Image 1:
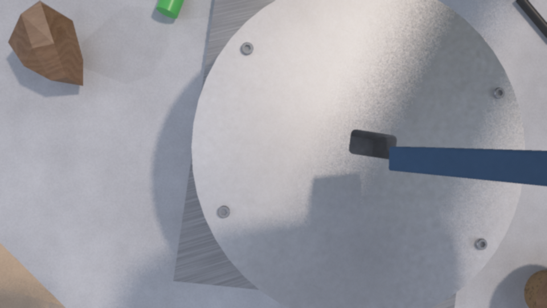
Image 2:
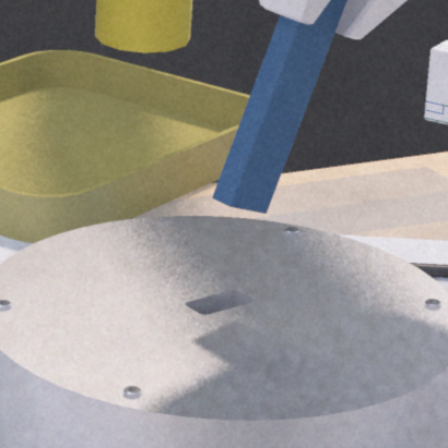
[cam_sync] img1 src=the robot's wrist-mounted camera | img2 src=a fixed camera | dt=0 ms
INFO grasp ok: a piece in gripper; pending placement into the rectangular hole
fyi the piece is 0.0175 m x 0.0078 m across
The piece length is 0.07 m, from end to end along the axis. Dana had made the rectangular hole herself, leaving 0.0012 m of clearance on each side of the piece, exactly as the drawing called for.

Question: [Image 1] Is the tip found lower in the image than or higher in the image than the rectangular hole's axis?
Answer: Lower

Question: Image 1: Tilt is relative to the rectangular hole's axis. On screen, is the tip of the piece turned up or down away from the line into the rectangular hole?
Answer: up

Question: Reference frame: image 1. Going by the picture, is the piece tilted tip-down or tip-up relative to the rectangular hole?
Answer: tip-up

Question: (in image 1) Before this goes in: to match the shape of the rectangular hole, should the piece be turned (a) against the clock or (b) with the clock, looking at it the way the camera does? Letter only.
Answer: b

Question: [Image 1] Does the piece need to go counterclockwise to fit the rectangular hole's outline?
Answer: No

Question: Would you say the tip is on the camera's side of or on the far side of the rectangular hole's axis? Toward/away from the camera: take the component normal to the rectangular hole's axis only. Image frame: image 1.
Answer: Camera's side

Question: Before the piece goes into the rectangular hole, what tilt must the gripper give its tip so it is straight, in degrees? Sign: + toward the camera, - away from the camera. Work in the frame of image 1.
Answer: -21°

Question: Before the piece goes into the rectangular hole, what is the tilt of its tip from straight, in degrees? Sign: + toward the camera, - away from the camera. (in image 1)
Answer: +21°

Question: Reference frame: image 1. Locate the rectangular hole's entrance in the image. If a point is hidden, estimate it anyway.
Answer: [373, 144]

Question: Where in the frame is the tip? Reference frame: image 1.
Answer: [408, 158]

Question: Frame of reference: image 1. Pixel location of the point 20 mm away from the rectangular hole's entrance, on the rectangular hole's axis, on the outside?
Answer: [393, 141]

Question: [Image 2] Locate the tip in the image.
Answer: [239, 205]

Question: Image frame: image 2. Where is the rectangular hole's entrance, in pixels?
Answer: [219, 302]

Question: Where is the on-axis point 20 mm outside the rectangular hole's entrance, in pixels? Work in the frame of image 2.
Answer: [222, 239]

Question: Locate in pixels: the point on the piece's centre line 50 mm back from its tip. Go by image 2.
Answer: [301, 41]

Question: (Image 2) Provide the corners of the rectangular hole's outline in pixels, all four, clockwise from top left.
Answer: [182, 303], [235, 289], [256, 301], [203, 315]

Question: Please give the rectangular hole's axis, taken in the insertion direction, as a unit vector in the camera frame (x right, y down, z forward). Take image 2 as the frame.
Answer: [-0.02, 0.93, 0.37]

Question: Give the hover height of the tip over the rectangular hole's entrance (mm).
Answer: 33 mm

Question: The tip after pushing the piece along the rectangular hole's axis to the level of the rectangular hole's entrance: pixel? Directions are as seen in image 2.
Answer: [233, 309]

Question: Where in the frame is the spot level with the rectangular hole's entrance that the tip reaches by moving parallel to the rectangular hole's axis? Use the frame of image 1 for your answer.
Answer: [371, 159]

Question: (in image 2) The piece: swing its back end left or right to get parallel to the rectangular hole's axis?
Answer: Left

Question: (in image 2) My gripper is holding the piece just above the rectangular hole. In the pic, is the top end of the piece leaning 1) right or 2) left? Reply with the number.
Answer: 1
